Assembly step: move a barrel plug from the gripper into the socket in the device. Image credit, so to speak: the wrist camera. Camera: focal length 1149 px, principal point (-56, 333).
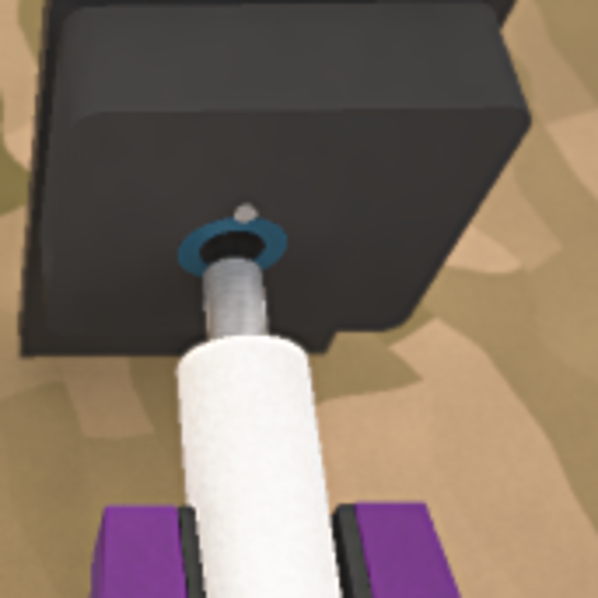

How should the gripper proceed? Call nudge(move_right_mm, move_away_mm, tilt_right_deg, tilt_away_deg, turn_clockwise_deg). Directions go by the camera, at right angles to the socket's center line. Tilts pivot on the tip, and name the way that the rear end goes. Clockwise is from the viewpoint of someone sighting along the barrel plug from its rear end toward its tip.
nudge(0.4, -1.6, 3, 1, 0)
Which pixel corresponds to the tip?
(230, 268)
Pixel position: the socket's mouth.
(231, 249)
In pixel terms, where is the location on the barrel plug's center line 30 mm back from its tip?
(263, 567)
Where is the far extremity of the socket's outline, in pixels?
(234, 266)
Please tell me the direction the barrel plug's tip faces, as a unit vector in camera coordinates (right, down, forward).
[0.04, -0.86, 0.52]
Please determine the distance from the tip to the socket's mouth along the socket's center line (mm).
1.1 mm
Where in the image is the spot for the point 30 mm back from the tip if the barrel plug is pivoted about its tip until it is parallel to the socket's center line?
(279, 567)
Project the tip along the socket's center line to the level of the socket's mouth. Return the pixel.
(229, 258)
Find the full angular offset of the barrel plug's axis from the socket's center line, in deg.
2.6 deg
